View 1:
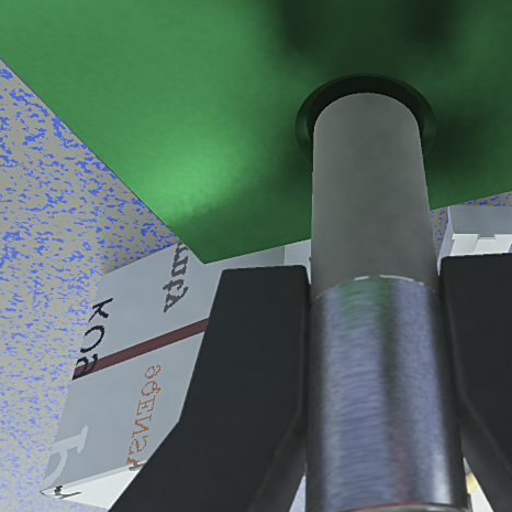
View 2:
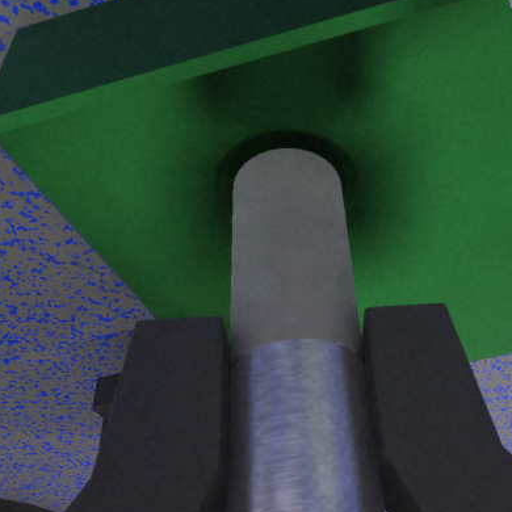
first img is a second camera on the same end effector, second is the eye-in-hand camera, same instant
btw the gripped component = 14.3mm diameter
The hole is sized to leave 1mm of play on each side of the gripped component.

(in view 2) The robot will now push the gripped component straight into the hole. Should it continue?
Yes. It's lined up and straight, so push it straight in.
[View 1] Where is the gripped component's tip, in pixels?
(366, 133)
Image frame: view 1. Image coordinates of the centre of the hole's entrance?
(366, 133)
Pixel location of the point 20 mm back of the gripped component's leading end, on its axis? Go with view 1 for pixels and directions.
(373, 250)
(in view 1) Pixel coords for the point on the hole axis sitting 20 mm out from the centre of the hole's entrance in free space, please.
(373, 249)
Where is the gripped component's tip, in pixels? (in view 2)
(287, 189)
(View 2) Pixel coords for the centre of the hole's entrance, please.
(287, 188)
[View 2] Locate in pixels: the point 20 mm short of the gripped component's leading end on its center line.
(294, 309)
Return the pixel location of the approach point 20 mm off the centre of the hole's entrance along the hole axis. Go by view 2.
(294, 308)
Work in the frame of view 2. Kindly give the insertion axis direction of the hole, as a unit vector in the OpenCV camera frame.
[-0.10, -0.80, 0.60]
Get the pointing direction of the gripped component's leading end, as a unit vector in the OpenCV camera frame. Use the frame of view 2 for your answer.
[-0.10, -0.80, 0.60]
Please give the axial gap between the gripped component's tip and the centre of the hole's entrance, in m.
0.0001 m
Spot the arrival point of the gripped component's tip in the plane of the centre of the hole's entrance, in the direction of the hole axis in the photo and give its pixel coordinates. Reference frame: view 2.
(287, 188)
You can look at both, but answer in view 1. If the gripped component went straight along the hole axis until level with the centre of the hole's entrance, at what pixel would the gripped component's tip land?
(366, 133)
